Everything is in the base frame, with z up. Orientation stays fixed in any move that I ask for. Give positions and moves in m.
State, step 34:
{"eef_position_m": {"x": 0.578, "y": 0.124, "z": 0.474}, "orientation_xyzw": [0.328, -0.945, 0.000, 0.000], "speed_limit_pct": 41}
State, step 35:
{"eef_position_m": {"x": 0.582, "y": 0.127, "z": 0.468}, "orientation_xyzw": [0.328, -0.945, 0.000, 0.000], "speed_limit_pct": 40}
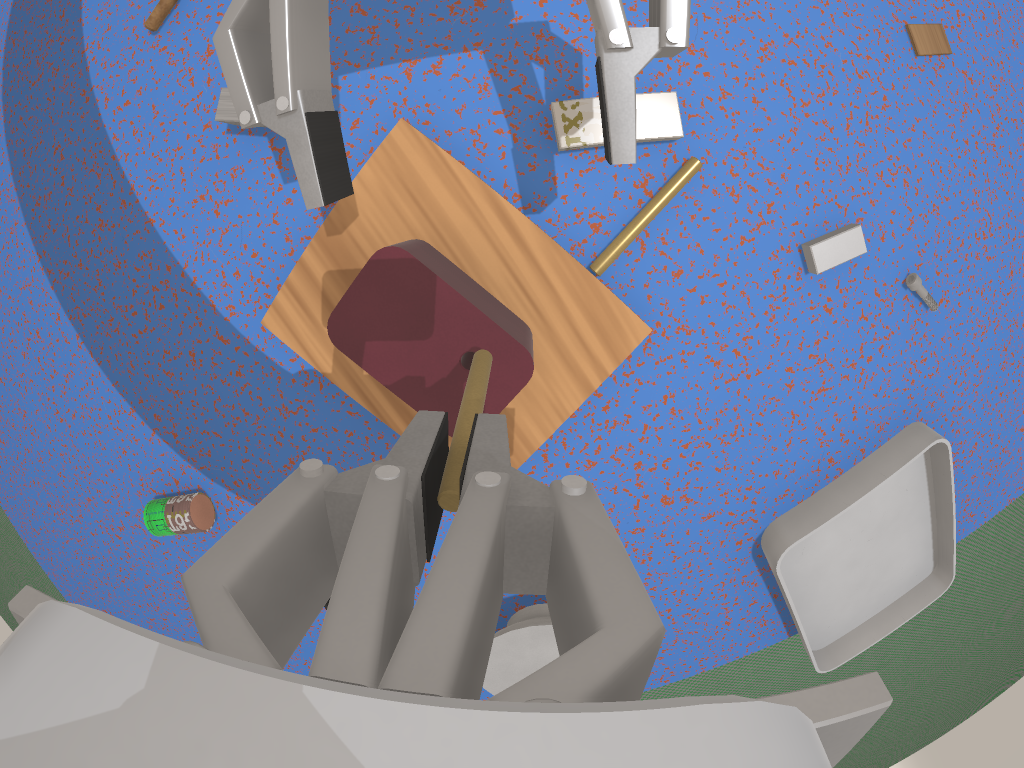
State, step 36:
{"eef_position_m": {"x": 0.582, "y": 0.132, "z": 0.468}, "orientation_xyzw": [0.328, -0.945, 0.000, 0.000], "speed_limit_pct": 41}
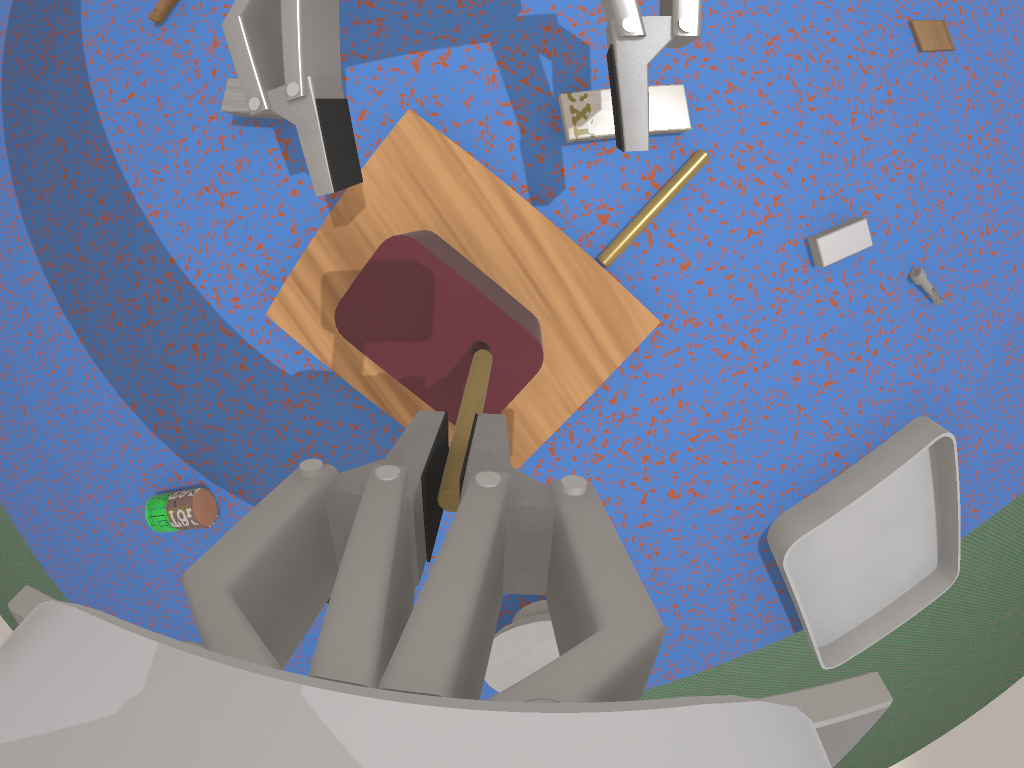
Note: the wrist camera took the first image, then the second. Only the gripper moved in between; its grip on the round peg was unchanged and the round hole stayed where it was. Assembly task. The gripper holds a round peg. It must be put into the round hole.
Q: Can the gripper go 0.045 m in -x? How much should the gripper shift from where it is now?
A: {"x": -0.045, "y": 0.000, "z": 0.000}
